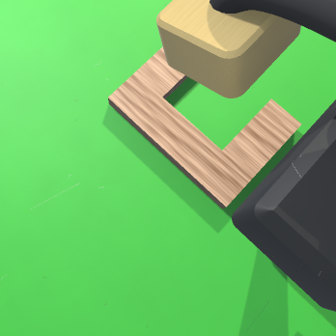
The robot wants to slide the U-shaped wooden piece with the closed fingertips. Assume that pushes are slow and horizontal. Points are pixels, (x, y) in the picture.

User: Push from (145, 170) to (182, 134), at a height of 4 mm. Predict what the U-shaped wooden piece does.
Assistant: It slides along with almost no turn.
